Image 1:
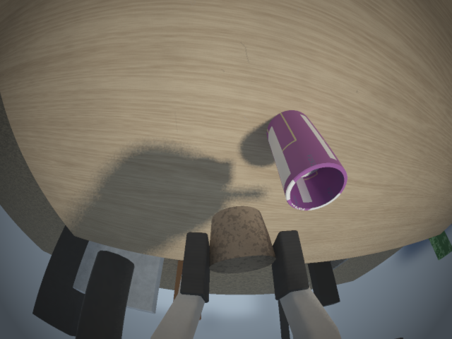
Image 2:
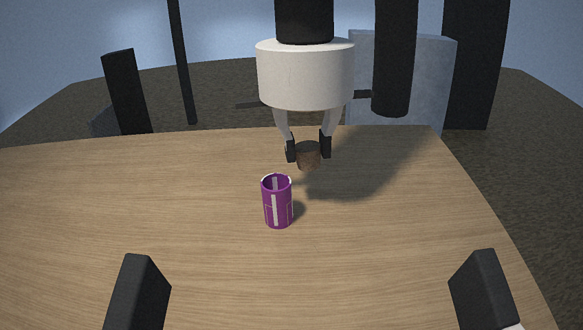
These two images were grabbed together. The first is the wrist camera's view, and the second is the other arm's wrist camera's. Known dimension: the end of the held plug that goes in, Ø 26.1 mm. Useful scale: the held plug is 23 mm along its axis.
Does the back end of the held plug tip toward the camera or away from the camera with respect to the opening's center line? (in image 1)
away

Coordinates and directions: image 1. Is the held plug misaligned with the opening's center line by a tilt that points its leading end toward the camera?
yes

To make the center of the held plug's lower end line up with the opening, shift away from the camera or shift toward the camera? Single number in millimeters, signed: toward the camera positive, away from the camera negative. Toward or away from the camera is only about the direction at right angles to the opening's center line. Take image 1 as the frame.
3.1

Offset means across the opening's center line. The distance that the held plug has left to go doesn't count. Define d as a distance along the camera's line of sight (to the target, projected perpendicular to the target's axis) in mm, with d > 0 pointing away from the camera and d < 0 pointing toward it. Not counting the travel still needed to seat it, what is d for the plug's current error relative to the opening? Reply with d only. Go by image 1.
3.1

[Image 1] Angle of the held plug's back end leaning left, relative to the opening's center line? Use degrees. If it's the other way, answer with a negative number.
-3

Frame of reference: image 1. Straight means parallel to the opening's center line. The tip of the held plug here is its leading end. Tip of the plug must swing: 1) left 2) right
2
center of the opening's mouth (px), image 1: x=317, y=190
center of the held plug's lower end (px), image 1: x=236, y=219
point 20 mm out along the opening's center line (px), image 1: x=332, y=227
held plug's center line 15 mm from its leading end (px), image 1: x=240, y=249
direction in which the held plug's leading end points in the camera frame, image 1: [-0.09, -0.73, 0.68]
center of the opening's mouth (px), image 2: x=275, y=181
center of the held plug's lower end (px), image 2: x=309, y=165
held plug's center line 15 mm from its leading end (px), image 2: x=307, y=152
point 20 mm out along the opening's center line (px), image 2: x=274, y=164
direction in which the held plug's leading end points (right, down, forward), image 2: [0.14, 0.87, 0.48]
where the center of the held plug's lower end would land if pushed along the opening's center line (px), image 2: x=309, y=168
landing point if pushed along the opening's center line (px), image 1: x=236, y=214

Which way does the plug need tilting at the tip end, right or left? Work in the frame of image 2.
Left
